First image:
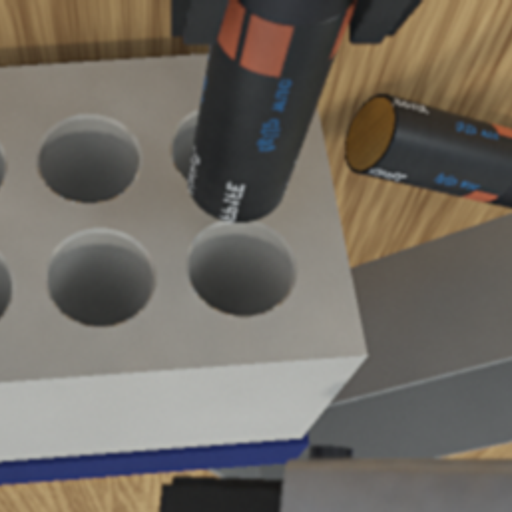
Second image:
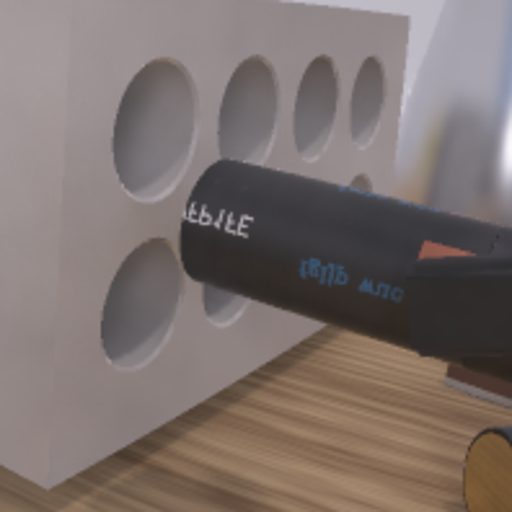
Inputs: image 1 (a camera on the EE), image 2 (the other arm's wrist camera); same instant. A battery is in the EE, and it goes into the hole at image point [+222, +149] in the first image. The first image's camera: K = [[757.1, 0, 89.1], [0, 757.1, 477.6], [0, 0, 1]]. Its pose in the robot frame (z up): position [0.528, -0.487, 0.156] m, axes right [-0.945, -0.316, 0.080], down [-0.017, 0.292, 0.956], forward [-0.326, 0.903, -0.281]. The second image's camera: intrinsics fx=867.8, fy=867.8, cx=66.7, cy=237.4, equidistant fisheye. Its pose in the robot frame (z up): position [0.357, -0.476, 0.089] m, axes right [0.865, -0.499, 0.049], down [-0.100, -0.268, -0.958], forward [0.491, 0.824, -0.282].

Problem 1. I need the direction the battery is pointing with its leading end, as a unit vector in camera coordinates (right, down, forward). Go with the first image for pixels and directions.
[0.00, 0.30, 0.95]
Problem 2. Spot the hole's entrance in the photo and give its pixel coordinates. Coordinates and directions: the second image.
(145, 305)
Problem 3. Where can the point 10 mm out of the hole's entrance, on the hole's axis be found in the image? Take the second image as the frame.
(192, 321)
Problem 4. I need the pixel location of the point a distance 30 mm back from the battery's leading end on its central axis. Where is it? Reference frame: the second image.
(380, 267)
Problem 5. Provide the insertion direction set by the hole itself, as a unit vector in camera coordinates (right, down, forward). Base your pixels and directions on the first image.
[0.00, 0.28, 0.96]
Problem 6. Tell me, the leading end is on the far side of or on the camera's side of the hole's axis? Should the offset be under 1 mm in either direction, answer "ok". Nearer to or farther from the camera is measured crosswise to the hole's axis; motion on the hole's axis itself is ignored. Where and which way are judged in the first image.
Camera's side
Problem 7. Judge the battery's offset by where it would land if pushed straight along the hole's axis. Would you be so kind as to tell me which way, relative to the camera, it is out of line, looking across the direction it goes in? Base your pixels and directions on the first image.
Toward the camera
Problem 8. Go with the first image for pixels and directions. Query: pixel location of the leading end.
(236, 182)
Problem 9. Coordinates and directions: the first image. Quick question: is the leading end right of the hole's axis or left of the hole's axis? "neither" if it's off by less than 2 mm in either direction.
Right
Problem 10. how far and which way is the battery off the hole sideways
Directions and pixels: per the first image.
4.7 mm right
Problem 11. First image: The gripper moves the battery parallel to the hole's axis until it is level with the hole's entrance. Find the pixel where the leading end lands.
(226, 215)
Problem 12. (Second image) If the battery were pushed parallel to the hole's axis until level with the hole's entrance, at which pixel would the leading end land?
(158, 206)
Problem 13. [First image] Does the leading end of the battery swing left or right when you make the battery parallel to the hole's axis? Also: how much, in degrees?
0°
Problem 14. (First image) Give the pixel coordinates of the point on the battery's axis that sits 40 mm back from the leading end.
(281, 15)
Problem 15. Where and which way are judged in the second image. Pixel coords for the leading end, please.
(214, 220)
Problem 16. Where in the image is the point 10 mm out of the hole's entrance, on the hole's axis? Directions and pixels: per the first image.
(230, 117)
